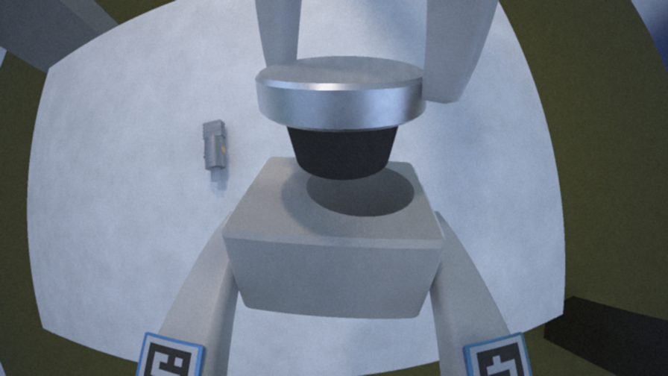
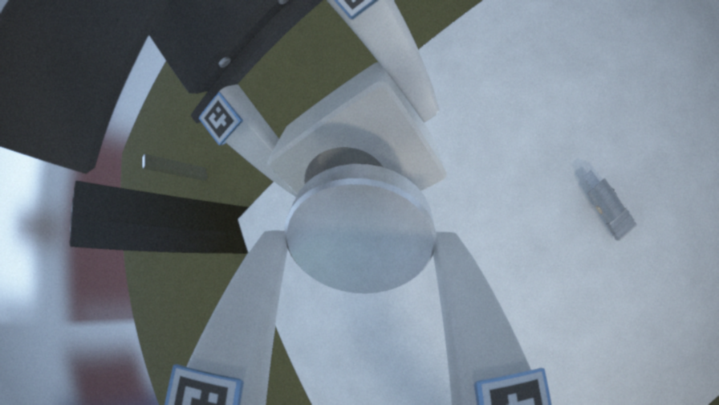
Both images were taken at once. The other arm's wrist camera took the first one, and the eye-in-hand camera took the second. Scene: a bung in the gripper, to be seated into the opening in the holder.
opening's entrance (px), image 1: (360, 185)
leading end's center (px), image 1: (342, 154)
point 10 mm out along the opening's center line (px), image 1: (363, 152)
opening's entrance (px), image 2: (345, 184)
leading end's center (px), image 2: (364, 197)
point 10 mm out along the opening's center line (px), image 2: (343, 201)
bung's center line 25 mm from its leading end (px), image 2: (358, 247)
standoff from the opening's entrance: 7.3 mm
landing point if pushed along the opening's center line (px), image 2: (364, 184)
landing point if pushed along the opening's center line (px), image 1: (341, 177)

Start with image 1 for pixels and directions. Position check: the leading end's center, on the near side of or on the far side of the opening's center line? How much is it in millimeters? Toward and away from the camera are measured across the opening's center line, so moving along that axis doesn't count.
far side, 4.0 mm

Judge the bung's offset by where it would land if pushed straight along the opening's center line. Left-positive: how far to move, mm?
-5.6 mm

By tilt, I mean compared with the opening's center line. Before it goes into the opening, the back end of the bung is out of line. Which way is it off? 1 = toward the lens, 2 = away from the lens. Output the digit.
1

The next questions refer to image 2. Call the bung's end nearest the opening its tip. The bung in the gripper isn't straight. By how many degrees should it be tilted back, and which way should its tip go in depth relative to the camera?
6°, tip toward the camera

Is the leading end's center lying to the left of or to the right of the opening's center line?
right
